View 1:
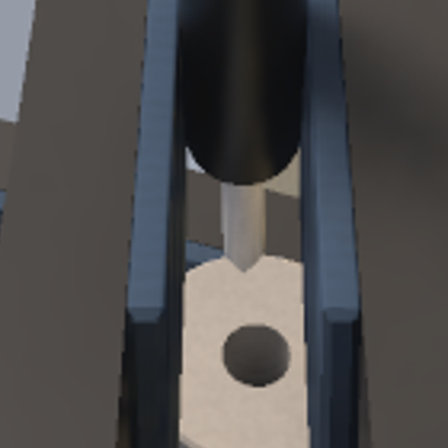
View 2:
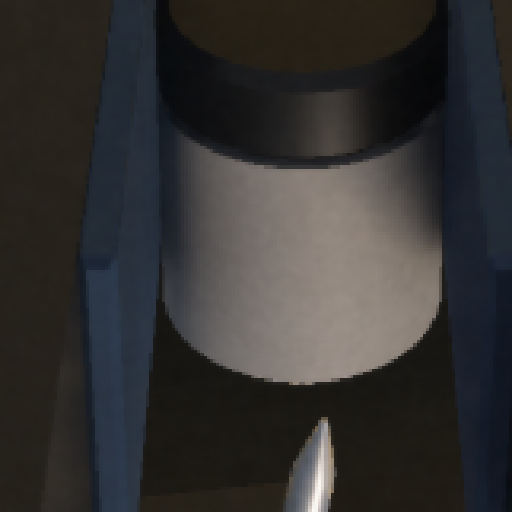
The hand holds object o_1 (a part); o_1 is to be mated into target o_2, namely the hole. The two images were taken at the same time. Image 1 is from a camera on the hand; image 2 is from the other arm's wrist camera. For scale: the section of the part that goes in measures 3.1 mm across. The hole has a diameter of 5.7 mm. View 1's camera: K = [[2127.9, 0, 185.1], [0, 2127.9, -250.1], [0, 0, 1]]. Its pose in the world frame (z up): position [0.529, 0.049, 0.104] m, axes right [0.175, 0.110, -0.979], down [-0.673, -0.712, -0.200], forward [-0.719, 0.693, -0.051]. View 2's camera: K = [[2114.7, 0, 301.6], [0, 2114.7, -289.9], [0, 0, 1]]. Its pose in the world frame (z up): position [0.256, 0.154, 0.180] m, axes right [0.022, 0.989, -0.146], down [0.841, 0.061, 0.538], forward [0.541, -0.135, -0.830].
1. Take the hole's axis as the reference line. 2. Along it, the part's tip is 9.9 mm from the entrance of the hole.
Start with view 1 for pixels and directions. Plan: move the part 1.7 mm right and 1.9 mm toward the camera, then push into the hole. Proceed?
No. Tilt the part's rear end 9 degrees away from the camera, pivoting on its leading end. Then make that move, and guide it straight in.

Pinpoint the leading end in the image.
(243, 270)

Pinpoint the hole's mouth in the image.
(256, 355)

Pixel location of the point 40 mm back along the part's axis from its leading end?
(243, 34)

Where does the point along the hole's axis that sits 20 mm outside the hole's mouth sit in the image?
(269, 225)

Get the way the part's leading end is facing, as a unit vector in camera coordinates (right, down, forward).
[0.02, 0.58, 0.81]

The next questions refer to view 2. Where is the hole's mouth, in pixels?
(302, 290)

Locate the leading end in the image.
(324, 420)

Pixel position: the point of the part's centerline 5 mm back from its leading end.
(313, 473)

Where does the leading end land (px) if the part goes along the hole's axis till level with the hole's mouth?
(325, 308)

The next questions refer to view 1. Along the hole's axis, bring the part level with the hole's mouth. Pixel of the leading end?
(237, 332)

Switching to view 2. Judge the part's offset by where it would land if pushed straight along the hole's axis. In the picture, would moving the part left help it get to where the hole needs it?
Yes

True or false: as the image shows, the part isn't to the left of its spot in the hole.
True
